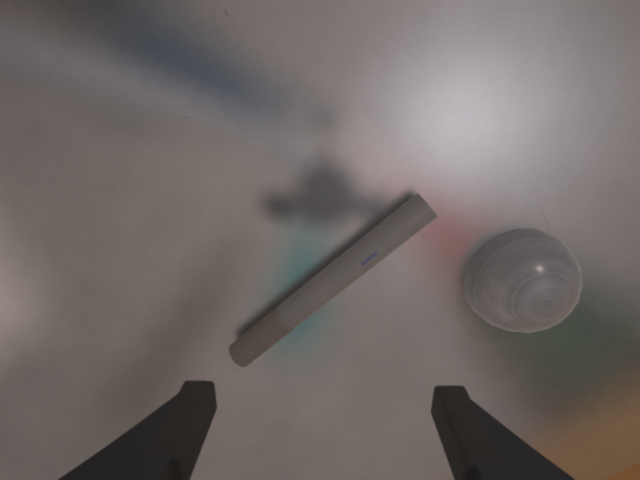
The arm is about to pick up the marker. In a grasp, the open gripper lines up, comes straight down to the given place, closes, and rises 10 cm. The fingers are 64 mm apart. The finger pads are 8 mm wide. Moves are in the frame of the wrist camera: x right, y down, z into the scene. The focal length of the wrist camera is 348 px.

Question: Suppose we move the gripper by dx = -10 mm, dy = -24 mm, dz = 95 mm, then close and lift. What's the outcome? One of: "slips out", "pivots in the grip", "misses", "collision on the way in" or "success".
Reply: success

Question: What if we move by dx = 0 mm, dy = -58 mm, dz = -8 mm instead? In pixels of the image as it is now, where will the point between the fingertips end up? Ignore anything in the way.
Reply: [323, 199]

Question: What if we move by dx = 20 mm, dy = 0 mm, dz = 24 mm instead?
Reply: [377, 367]

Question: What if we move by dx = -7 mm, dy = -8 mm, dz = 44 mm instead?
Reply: [306, 331]

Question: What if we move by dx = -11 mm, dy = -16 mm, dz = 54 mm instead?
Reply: [298, 307]

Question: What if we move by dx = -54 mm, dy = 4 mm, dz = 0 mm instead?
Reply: [142, 411]

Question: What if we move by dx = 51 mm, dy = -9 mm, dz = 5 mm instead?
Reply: [487, 362]

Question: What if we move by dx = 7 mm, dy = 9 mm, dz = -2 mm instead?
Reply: [346, 430]

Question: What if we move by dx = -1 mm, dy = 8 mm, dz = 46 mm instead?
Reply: [319, 366]
